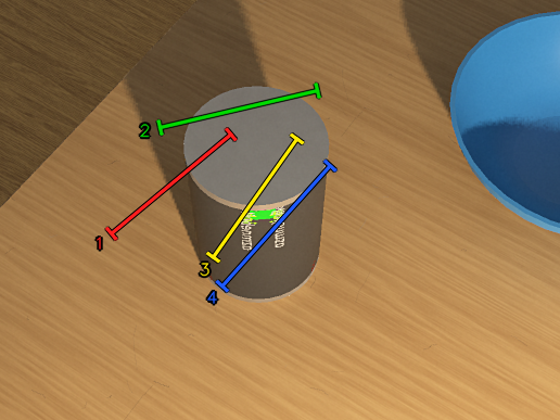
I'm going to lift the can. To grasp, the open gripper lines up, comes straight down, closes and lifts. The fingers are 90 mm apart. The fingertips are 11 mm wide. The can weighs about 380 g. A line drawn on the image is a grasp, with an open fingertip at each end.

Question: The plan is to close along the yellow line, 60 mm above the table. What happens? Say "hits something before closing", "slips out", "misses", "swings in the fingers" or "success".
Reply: success
